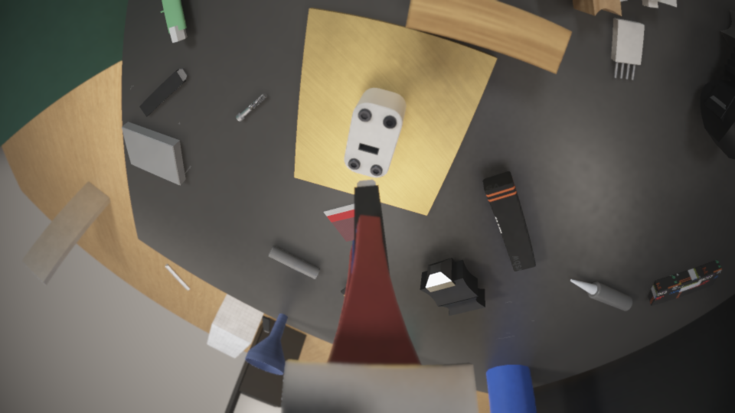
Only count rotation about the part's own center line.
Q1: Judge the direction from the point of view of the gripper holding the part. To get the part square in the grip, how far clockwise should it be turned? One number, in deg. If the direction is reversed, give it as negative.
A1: +16

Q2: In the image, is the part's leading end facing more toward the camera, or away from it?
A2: away

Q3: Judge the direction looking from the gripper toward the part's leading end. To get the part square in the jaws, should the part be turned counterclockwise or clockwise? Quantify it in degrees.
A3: 16° clockwise
